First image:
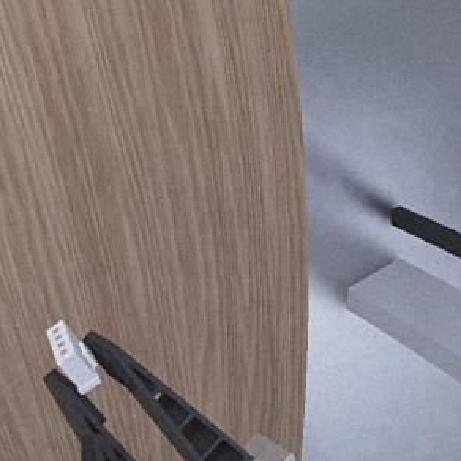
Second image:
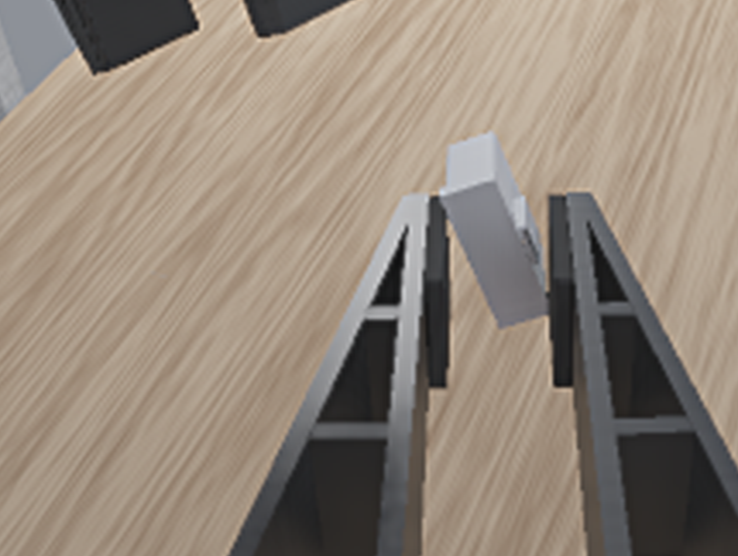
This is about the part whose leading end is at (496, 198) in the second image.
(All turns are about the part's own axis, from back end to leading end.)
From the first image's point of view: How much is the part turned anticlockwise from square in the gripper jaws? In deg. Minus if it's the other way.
-19.3
